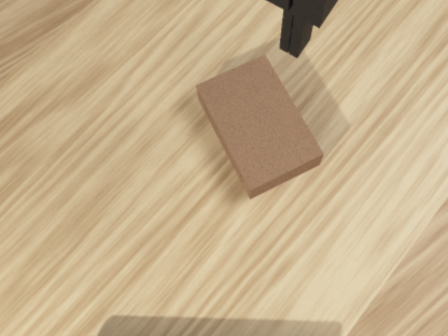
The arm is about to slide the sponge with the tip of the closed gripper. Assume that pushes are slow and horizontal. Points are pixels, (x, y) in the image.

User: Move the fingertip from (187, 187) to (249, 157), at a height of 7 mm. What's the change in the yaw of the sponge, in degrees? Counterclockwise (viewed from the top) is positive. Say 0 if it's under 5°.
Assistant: 17
